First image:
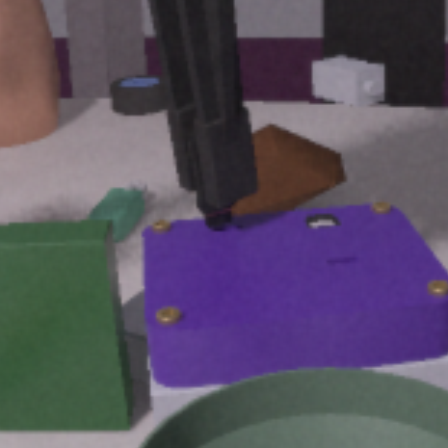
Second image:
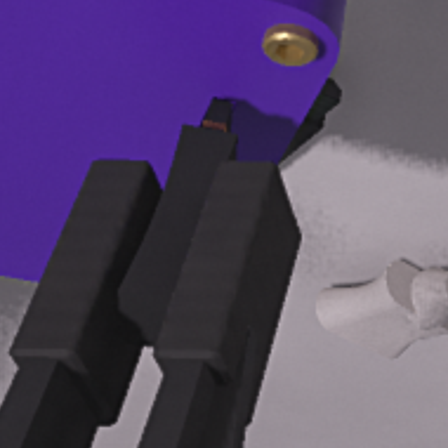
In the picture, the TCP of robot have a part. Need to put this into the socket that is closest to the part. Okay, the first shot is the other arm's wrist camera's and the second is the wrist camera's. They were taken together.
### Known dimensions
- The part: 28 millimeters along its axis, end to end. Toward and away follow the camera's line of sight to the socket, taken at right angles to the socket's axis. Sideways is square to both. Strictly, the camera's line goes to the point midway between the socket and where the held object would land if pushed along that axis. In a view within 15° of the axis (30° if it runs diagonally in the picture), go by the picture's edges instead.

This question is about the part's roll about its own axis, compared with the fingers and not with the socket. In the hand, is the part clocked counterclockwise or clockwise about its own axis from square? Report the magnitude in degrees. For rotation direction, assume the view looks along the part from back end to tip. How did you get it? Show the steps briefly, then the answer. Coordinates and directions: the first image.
Across its tip, its midline runs from (206, 226) to (231, 219)
Square in the fingers, that would run from (208, 228) to (229, 217)
So it's rolled about 16° clockwise
=> Clockwise, 16 deg
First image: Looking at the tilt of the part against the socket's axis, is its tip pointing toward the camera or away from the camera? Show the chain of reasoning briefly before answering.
Tip at (219, 223)
10 mm back along its center line: (213, 191)
If it were straight, that would be at (217, 189)
The difference has a component of 1.7 px toward the camera
At about 1.33 px/mm, that's 1.7 / 1.33 = 1.3 mm
Its back end leans asin(1.3 / 10) = 7° that way, so its tip points away from the camera
=> Away
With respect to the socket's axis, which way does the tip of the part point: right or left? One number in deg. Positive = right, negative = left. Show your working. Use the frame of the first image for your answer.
Tip at (219, 223)
10 mm back along its center line: (213, 191)
If it were straight, that would be at (217, 189)
The difference has a component of 3.3 px left
At about 3.67 px/mm, that's 3.3 / 3.67 = 0.9 mm
Its back end leans asin(0.9 / 10) = 5° that way, so its tip points right
=> 5
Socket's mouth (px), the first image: (226, 228)
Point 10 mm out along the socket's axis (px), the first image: (225, 195)
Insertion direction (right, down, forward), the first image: [0.01, 0.93, 0.37]
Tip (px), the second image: (221, 120)
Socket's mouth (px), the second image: (216, 117)
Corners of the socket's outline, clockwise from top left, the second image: (213, 96), (238, 102), (220, 137), (196, 131)
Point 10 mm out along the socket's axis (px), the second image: (202, 190)
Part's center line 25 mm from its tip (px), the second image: (157, 301)
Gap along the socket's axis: 1.7 mm
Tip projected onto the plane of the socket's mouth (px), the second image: (224, 108)
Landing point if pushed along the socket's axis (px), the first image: (219, 228)
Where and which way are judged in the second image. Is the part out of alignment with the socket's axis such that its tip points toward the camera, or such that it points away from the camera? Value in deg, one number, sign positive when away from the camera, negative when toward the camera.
7
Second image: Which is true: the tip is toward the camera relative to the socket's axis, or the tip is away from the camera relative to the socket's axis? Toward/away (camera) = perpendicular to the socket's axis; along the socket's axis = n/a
Toward
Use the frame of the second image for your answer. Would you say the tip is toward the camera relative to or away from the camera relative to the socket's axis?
Toward
